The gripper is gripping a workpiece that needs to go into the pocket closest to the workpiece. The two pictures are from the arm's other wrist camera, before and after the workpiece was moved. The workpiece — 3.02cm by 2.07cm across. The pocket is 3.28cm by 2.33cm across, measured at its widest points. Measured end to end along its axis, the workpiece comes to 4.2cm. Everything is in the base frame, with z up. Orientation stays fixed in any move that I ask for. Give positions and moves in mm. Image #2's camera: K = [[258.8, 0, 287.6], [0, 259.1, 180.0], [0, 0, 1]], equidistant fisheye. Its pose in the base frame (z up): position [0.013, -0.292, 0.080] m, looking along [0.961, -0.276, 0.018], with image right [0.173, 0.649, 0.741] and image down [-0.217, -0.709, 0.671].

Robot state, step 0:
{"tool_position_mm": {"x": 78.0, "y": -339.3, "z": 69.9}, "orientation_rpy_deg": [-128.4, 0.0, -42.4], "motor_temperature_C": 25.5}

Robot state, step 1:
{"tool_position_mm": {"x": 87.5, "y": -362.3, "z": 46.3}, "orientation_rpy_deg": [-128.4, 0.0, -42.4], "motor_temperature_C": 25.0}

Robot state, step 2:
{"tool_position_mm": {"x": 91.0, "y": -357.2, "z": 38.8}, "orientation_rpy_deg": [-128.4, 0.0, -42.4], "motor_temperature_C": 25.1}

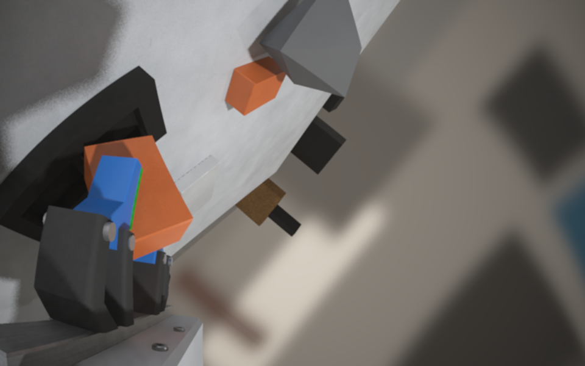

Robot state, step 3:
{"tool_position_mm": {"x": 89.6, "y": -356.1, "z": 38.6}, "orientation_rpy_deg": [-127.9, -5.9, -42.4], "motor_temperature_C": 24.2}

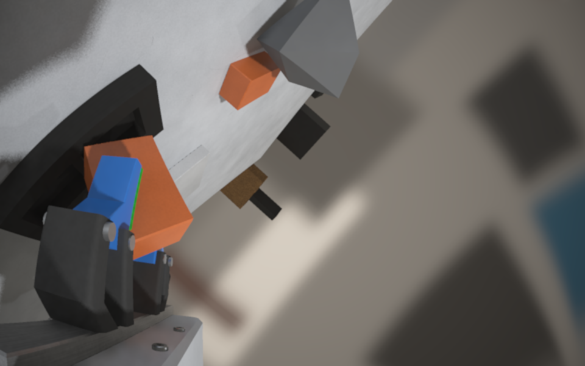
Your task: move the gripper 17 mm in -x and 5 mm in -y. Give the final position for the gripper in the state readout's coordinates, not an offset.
{"x": 72.6, "y": -361.1, "z": 38.6}
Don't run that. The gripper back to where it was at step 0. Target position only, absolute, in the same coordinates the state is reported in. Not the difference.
{"x": 78.0, "y": -339.3, "z": 69.9}
